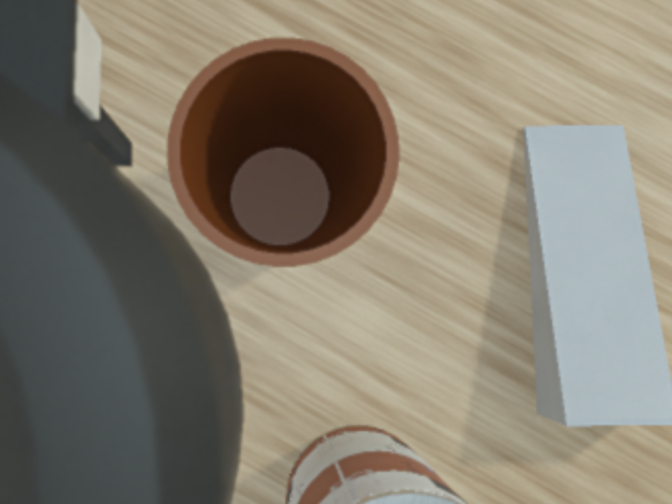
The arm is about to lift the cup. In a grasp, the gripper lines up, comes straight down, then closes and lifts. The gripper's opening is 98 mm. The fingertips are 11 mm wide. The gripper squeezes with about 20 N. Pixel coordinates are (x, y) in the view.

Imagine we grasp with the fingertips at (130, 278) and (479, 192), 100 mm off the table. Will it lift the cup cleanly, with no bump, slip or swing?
No.
